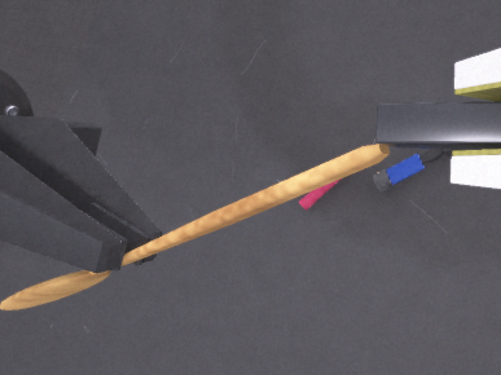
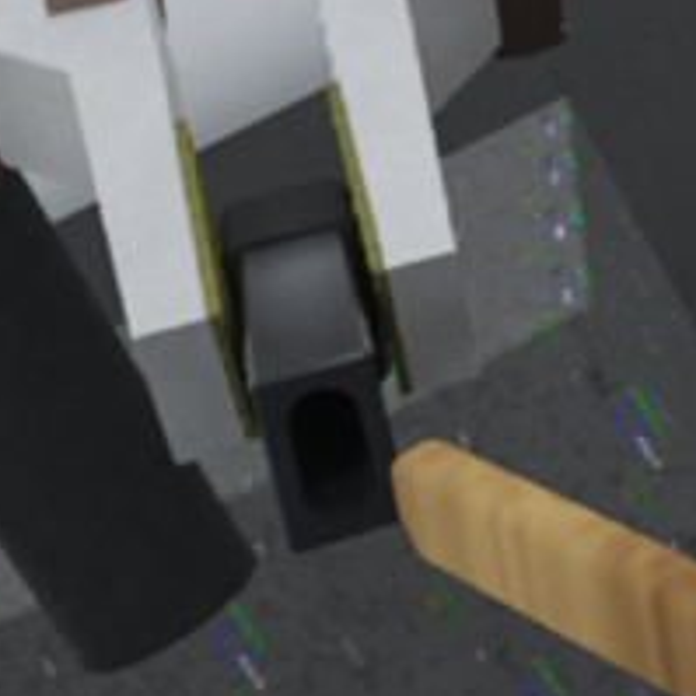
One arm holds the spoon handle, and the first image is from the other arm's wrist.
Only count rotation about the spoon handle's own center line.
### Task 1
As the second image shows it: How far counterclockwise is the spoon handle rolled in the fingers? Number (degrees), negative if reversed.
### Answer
2
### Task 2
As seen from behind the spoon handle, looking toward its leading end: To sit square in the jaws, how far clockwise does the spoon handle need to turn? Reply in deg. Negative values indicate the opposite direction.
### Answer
2
